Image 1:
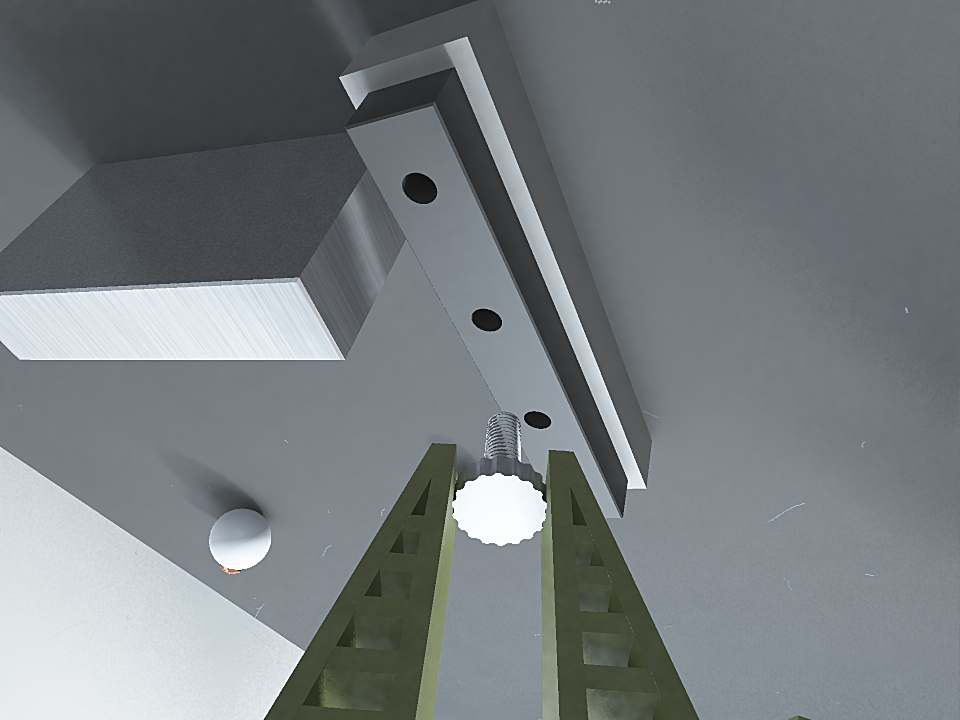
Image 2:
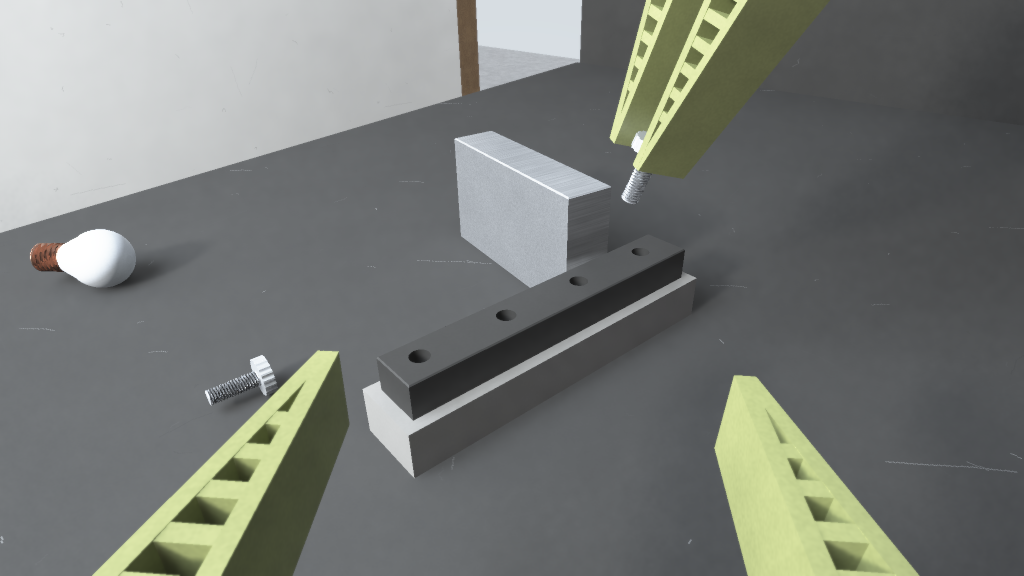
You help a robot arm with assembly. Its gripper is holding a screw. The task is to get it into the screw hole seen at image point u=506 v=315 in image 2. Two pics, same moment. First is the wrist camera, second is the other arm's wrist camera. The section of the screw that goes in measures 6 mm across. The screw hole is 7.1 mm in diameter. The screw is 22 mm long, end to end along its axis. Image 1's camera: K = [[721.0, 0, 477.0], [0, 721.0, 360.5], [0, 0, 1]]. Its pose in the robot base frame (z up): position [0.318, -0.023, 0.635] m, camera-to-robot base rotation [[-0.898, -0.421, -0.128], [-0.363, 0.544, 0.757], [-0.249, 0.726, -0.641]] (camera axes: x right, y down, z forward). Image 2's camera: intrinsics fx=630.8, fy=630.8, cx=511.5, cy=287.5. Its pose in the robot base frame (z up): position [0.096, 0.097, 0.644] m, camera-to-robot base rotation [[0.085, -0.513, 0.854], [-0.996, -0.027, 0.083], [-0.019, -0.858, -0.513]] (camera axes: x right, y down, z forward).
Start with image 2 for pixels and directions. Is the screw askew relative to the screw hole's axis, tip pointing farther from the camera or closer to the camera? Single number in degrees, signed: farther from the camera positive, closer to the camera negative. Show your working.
Tip at [629, 199]
10 mm back along its center line: [642, 173]
If it were straight, that would be at [631, 171]
The difference has a component of 0.6 px closer to the camera
At about 1.13 px/mm, that's 0.6 / 1.13 = 0.5 mm
Its back end leans asin(0.5 / 10) = 3° that way, so its tip points farther from the camera
=> +3
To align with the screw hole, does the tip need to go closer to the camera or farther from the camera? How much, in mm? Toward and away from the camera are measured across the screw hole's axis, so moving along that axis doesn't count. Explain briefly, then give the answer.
Image 2: tip at [629, 199], screw hole at [506, 315]
Image 1: tip at [504, 424], screw hole at [537, 420]
Let g be the gap along the axis, d the offset away from image 2's camera, and s the offset to the right in image 2
s ≈ 40.3 mm
In image 2 it looks 37.1 mm out along the axis: 0.84 g + 0.55 d - 0.06 s = 37.1
In image 1 it looks -5.4 mm across the axis (right is positive): -0.95 d + 0.3 s = -5.4
Solving: g = 35.0 mm, d = 18.4 mm
=> 18.4 mm closer
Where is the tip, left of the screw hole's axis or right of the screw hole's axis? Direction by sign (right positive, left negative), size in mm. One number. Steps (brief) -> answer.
Tip at [629, 199], screw hole at [506, 315]
Gap along the axis ≈ 35.5 mm
Pushed straight in, it lands at [621, 291]
Its miss has a component of 114.8 px right
Scale that way ≈ 2.85 px/mm
Offset = 114.8 / 2.85 = 40.3 mm
=> +40.3
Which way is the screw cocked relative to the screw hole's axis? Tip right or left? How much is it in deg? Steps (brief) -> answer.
Tip at [629, 199]
10 mm back along its center line: [642, 173]
If it were straight, that would be at [631, 171]
The difference has a component of 10.5 px right
At about 3.12 px/mm, that's 10.5 / 3.12 = 3.4 mm
Its back end leans asin(3.4 / 10) = 20° that way, so its tip points left
=> 20° left
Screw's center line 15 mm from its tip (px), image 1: [501, 481]
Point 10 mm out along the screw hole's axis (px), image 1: [529, 452]
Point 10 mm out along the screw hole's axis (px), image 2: [505, 290]
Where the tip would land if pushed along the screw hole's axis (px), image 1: [543, 289]
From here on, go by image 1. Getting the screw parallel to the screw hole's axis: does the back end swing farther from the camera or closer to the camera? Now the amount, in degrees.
18° farther
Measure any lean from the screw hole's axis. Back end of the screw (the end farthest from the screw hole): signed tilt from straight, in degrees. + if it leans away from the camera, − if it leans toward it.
-18°
